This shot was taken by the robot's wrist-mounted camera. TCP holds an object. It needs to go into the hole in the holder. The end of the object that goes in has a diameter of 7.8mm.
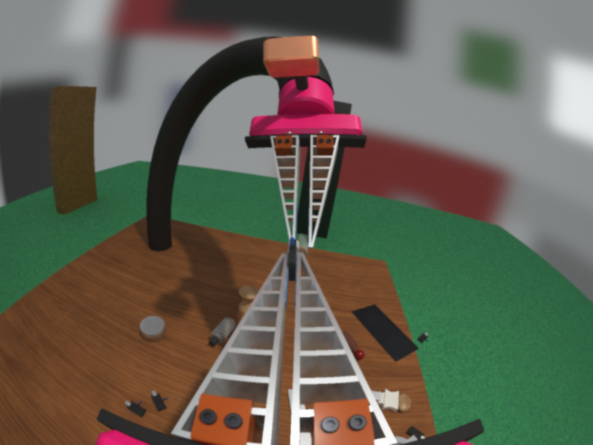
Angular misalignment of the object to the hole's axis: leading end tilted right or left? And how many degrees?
left, 5°
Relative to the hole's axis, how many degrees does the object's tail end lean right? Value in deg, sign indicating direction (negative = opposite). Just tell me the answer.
5
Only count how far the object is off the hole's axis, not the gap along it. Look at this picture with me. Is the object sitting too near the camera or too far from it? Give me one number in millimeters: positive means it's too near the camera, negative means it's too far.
+26.6 mm
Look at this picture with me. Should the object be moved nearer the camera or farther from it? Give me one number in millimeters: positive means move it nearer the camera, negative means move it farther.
-26.6 mm
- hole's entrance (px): (300, 253)
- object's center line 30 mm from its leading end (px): (292, 270)
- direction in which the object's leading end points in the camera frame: [0.02, -0.46, 0.89]
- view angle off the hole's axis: 31°
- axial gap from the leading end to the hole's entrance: 32.2 mm
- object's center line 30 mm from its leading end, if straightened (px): (288, 267)
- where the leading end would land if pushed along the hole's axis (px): (297, 224)
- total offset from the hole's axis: 27.5 mm
